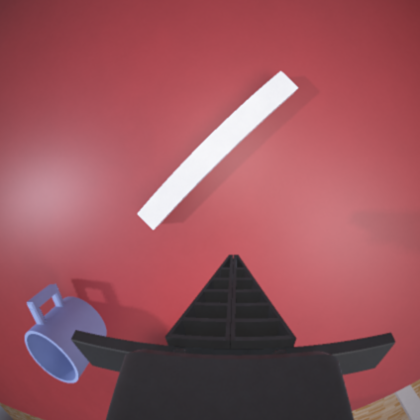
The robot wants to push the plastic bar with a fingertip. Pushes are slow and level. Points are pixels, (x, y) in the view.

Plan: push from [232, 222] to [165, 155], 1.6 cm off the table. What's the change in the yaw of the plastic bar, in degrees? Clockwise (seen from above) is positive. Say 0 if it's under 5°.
26
